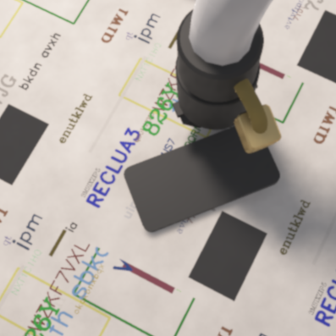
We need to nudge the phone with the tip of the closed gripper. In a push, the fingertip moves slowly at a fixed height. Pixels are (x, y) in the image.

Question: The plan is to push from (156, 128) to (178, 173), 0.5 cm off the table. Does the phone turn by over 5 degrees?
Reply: Yes
